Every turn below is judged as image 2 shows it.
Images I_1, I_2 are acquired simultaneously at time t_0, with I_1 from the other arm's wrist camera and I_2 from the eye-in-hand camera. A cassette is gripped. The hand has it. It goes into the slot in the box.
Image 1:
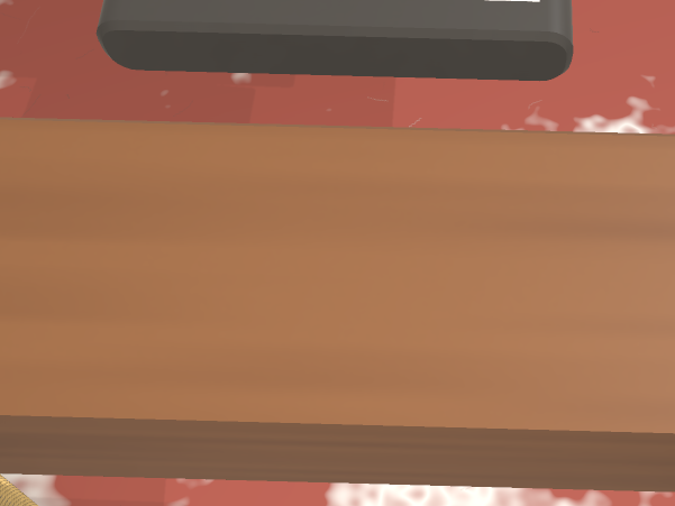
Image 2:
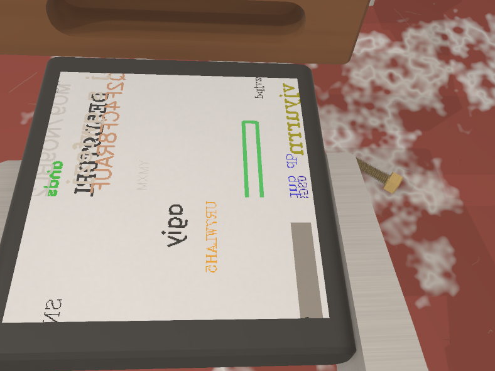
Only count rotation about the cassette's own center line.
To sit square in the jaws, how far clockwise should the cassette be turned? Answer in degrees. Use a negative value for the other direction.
-3.5
